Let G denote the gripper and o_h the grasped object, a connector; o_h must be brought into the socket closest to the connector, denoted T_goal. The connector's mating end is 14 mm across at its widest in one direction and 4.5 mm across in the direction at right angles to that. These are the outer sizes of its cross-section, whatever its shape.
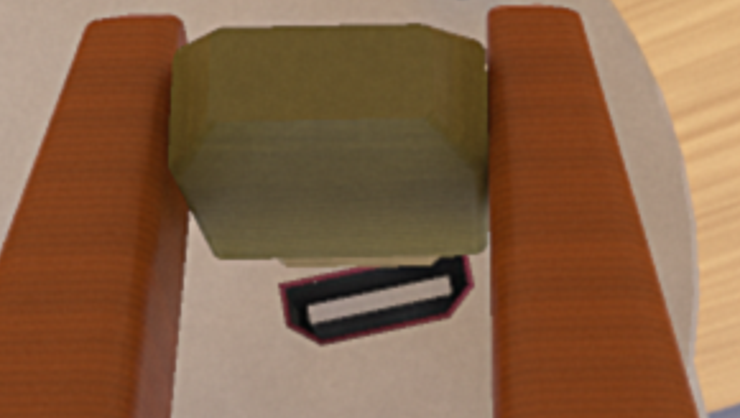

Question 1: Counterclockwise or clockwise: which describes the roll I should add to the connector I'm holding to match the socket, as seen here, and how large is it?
Counterclockwise, 10.8°.

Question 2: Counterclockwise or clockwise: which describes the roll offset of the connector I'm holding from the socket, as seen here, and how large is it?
Clockwise, 10.8°.
